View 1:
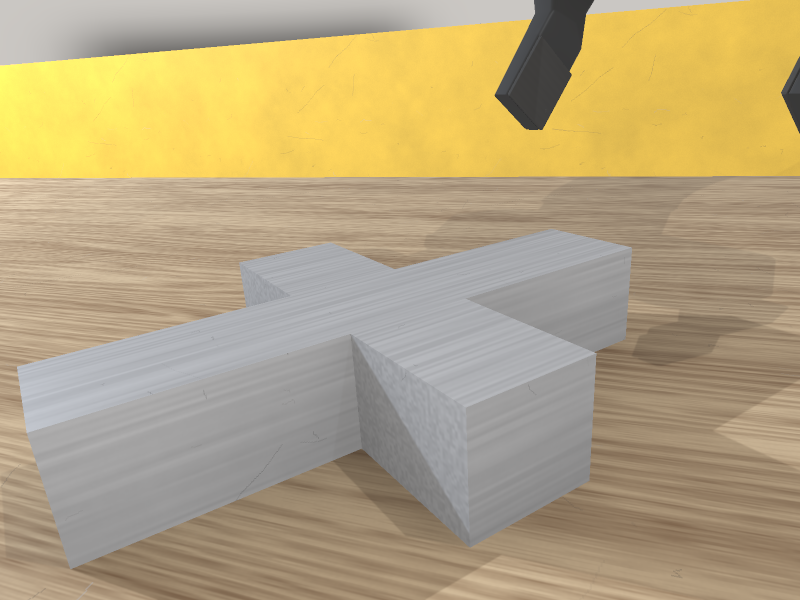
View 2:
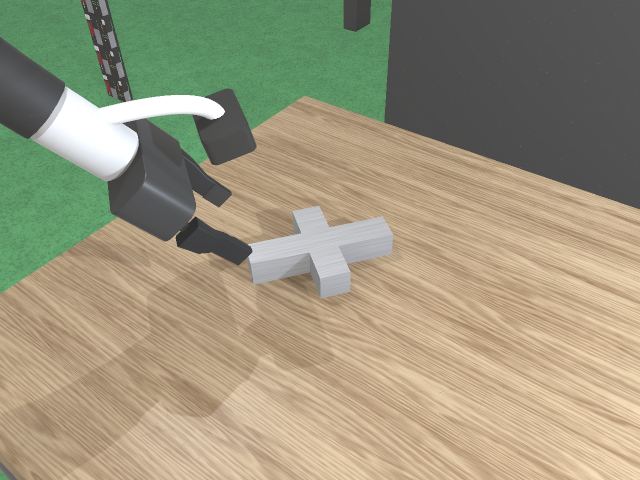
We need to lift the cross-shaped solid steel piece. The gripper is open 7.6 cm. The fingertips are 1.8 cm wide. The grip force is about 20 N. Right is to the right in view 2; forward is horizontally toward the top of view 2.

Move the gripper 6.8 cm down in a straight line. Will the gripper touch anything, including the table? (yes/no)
yes
